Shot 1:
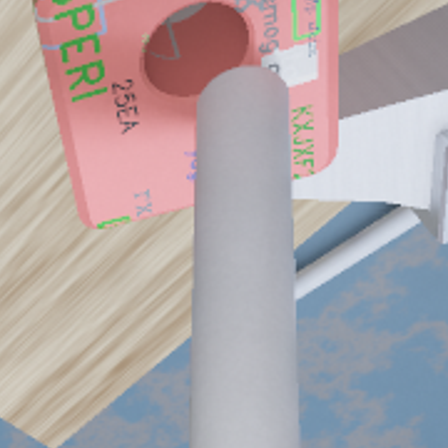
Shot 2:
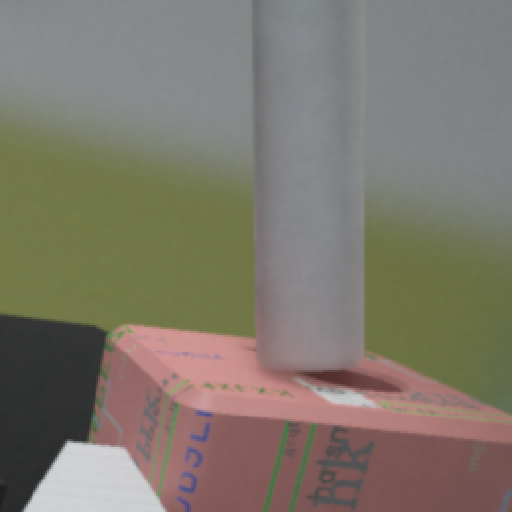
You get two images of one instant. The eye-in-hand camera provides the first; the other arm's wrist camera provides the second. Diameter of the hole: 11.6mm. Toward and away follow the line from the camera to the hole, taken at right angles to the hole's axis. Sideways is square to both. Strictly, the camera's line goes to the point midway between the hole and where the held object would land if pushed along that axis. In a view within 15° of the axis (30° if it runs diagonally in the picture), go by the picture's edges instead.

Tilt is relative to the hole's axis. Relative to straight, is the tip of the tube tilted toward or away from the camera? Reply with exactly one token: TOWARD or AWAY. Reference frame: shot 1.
TOWARD
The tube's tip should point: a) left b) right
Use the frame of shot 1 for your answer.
a
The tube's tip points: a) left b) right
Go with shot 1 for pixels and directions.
b
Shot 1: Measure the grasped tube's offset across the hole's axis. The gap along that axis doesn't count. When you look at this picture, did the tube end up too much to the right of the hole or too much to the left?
right
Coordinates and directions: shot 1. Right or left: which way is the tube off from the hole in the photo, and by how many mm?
Right, 3.1 mm
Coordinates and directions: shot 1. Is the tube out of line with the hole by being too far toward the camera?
No
